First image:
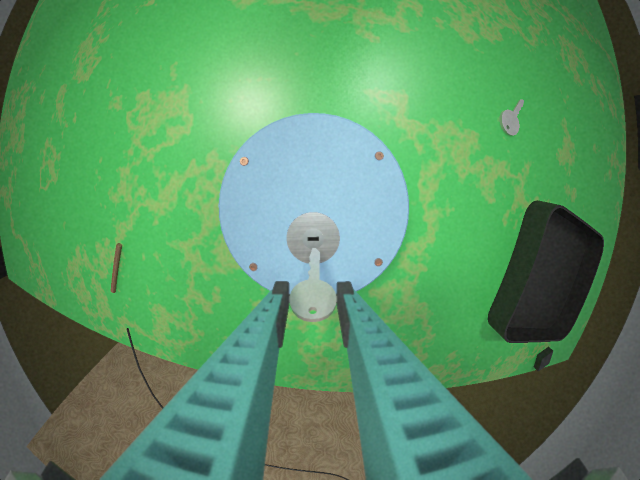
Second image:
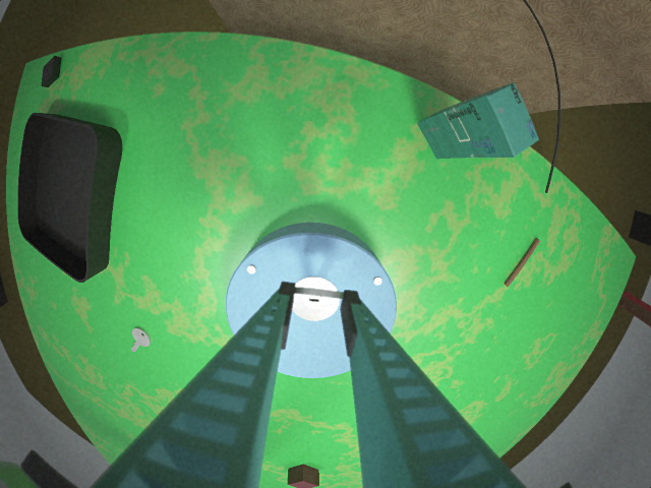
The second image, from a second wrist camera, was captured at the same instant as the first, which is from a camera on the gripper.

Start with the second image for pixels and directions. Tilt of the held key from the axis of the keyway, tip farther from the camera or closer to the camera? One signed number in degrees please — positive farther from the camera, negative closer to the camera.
+30

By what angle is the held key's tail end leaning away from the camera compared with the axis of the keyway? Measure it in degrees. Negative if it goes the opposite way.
-30

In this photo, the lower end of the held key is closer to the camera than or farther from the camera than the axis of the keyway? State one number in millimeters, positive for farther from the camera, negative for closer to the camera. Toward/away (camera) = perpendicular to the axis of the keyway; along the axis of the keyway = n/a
-5.3

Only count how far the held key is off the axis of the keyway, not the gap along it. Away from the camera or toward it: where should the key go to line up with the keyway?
Away from it

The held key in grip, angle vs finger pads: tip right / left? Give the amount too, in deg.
Left, 1 degree

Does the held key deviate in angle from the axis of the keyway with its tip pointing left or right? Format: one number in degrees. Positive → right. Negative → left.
-4
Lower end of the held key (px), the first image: [314, 249]
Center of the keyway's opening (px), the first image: [313, 238]
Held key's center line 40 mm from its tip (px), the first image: [312, 311]
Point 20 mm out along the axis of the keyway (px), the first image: [312, 248]
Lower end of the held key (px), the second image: [314, 295]
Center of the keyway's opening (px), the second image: [313, 300]
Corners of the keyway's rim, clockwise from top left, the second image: [308, 297], [319, 298], [319, 302], [308, 301]
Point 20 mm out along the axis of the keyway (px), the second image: [313, 317]
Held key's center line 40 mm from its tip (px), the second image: [320, 292]
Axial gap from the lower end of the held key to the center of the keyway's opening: 3.5 mm
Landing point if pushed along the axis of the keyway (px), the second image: [314, 292]
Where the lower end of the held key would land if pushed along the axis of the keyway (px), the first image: [314, 247]
